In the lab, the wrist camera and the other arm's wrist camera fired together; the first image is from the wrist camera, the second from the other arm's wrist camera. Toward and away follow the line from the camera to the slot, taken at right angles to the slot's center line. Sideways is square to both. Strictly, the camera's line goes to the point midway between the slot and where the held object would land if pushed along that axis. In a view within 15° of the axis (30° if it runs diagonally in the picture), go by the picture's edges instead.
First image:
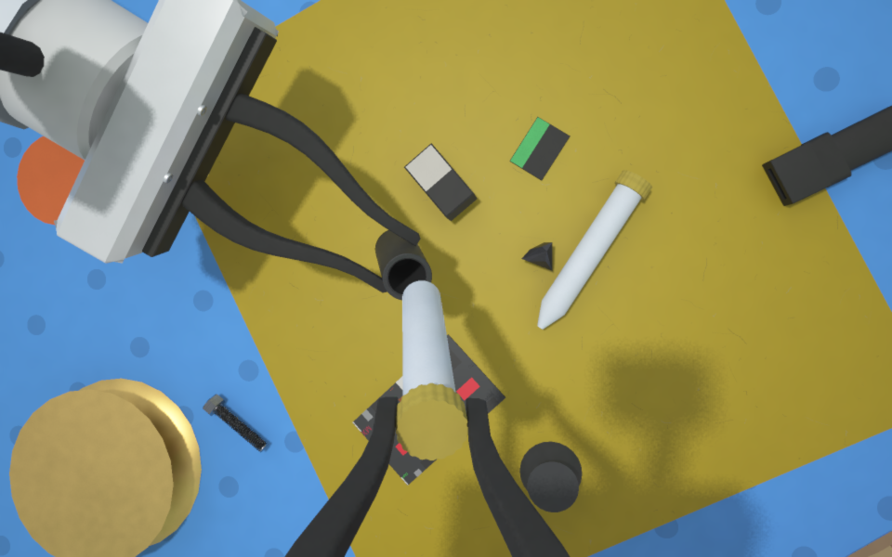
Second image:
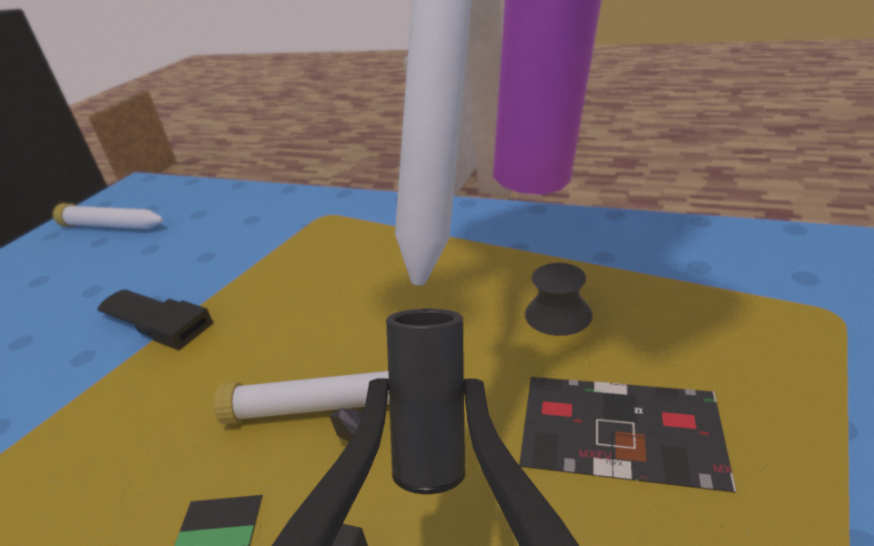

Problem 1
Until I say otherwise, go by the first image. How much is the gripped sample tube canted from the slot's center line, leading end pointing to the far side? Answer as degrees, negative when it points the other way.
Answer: -1.0
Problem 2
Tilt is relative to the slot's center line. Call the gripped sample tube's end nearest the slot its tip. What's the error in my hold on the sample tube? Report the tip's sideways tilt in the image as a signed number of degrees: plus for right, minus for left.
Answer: 7.2°
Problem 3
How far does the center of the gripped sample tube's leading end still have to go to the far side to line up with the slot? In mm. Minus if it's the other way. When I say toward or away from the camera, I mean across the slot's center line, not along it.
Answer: -2.4
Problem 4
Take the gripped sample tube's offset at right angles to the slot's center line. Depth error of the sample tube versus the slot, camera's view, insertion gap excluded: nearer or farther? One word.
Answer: farther
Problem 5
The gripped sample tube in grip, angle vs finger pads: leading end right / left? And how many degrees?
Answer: Left, 3.5 degrees
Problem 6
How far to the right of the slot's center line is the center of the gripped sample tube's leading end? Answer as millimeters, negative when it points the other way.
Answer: +4.0
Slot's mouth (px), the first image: [407, 277]
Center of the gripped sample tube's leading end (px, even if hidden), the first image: [420, 285]
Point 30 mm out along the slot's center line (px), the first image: [416, 300]
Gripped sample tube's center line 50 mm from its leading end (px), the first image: [424, 337]
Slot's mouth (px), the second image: [424, 317]
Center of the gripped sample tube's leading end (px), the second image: [418, 283]
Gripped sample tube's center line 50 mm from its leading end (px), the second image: [432, 111]
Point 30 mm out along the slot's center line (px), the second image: [421, 215]
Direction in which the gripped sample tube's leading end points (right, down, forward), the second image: [-0.09, 0.97, 0.23]
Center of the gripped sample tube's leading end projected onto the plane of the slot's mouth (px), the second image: [419, 313]
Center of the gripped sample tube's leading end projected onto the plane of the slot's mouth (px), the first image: [417, 278]
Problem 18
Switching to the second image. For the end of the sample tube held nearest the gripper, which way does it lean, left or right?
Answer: right
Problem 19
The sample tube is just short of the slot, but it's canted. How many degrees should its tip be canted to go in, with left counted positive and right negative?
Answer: -6.2°
